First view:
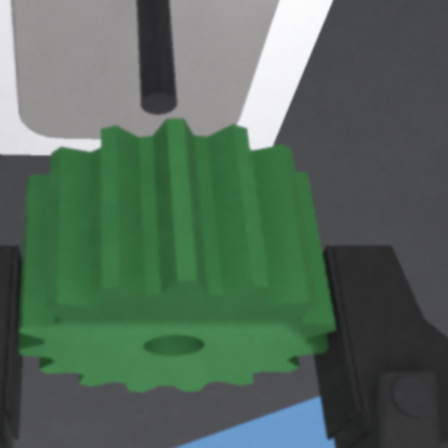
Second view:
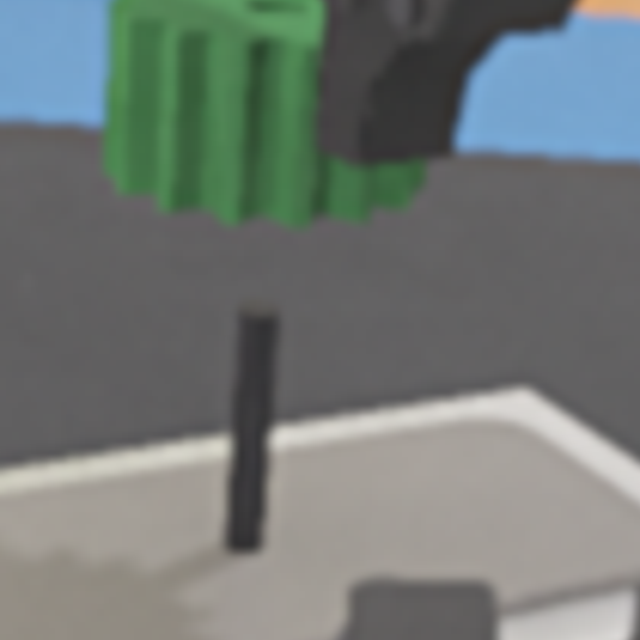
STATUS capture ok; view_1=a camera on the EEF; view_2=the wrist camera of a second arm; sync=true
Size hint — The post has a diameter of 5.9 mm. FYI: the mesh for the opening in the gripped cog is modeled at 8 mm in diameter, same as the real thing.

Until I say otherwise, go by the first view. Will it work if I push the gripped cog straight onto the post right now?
Yes. It's lined up and straight, so slide it straight on.
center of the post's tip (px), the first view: [159, 104]
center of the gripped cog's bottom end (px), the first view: [165, 200]
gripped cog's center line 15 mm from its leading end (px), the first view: [170, 295]
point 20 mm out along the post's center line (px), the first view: [165, 212]
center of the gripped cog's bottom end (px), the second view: [264, 176]
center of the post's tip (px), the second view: [259, 307]
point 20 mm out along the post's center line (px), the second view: [269, 162]
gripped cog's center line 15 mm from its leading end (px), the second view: [271, 62]
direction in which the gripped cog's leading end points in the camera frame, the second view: [-0.07, 0.92, 0.38]
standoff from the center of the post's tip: 18 mm
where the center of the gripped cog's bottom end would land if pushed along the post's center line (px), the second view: [255, 308]
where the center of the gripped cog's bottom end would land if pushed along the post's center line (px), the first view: [159, 101]
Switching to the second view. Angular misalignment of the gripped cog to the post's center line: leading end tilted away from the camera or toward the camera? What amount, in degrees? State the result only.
0°
